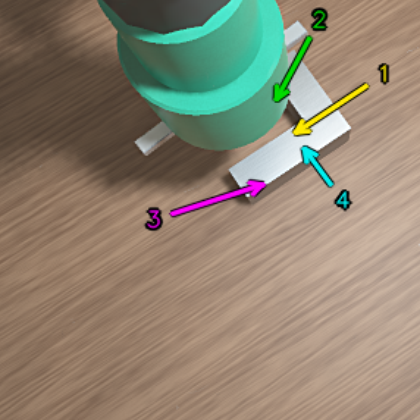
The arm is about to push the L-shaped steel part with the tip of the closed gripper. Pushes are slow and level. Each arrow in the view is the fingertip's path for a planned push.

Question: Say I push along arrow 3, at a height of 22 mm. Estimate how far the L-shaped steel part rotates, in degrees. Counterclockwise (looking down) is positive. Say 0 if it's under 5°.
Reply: 11
